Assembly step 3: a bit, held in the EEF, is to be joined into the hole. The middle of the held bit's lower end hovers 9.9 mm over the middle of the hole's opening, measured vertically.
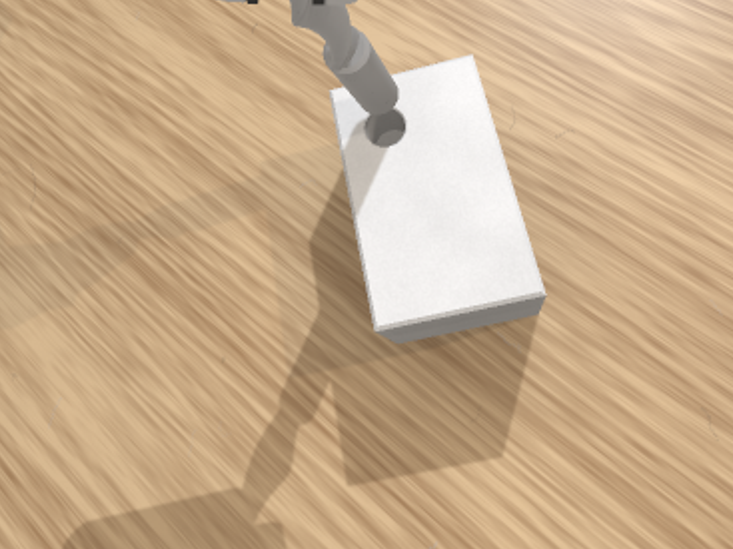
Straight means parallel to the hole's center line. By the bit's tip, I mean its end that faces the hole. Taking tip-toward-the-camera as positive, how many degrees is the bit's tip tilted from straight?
-2.4 degrees
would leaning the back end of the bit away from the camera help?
yes
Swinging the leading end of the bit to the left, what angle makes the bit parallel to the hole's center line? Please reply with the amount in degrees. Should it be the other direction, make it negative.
+4.9
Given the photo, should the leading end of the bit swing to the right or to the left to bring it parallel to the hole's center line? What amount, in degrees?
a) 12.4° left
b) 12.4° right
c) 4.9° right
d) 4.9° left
d
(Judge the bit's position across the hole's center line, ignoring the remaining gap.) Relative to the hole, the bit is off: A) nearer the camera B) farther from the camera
B
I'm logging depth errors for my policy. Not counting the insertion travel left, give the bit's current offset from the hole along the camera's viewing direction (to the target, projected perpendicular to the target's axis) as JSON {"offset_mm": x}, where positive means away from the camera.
{"offset_mm": 5.5}
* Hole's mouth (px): [384, 126]
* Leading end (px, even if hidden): [379, 95]
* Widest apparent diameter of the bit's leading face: 33 px
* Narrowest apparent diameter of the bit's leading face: 31 px
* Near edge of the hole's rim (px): [392, 144]
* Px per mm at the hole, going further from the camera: 3.2
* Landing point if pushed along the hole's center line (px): [384, 107]
